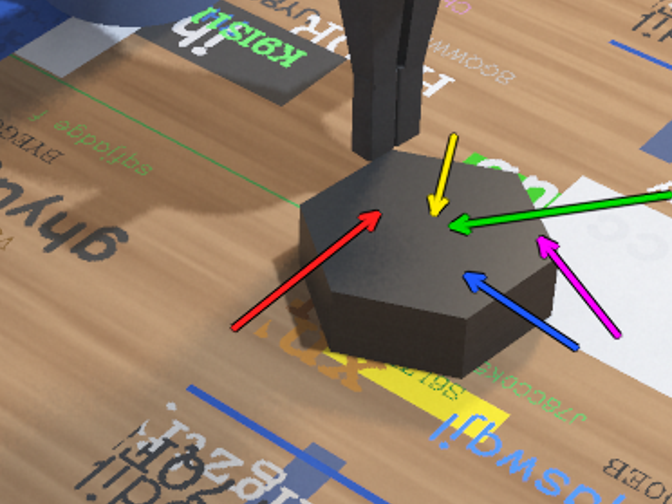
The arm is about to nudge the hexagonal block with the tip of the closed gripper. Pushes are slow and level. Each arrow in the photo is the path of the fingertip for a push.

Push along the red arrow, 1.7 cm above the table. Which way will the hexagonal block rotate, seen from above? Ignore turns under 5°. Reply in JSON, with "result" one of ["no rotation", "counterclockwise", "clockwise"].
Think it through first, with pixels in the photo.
The push goes from (234, 328) to (377, 214).
In the photo, it goes mostly right.
The center of mass is at (425, 260). Projected to the push's height, it's at (426, 246).
The push's line passes above the center of mass.
Pushing right, above the center of mass, turns it clockwise.
Answer: {"result": "clockwise"}
